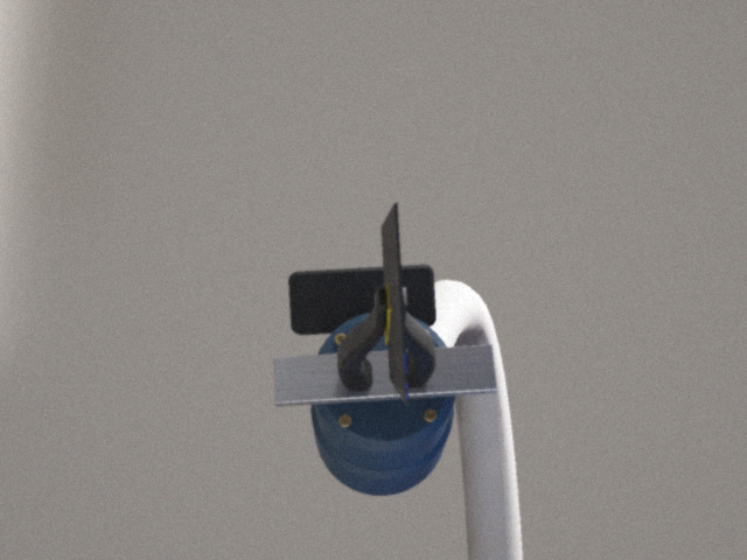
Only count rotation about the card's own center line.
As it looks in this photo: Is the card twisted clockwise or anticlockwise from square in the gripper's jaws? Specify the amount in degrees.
0 deg
